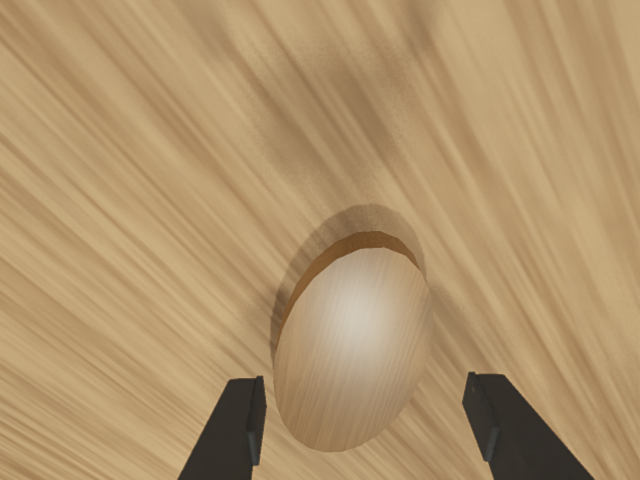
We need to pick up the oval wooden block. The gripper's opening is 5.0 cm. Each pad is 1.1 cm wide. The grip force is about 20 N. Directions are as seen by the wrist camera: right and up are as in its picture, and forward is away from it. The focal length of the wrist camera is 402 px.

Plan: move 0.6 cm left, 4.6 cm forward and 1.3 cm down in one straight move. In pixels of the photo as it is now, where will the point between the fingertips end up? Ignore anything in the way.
(335, 377)

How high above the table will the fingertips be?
4.5 cm

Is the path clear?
Yes.
